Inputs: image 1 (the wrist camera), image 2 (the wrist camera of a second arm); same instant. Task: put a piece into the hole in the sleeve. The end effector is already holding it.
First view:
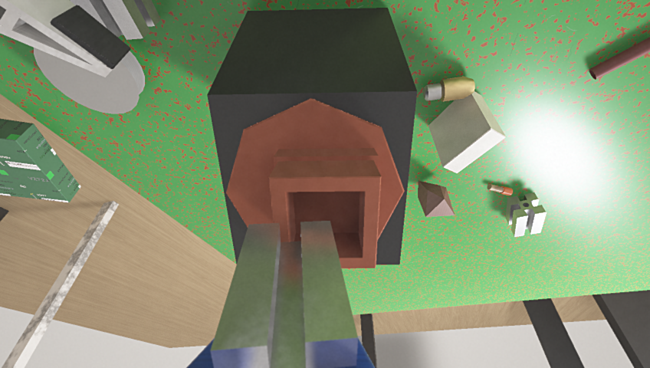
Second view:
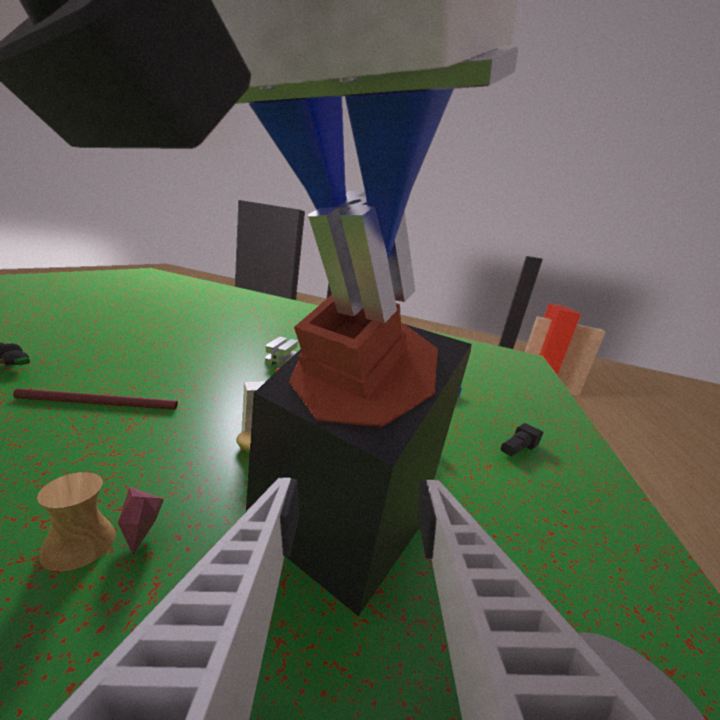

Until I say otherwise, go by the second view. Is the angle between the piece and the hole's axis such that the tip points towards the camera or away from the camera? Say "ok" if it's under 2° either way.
towards
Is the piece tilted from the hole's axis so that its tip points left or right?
right
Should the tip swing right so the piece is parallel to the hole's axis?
no
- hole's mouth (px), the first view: [325, 226]
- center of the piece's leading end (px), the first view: [291, 256]
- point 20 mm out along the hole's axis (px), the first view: [324, 257]
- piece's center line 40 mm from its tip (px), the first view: [290, 347]
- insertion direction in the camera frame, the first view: [0.02, -0.38, 0.92]
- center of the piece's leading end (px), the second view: [376, 301]
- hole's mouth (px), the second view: [347, 314]
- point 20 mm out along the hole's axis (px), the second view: [341, 282]
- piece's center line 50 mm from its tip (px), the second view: [354, 204]
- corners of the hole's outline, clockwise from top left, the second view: [308, 323], [341, 294], [385, 306], [354, 339]
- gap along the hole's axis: 6.1 mm
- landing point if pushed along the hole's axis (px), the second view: [377, 311]
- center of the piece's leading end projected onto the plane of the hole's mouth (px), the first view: [293, 247]
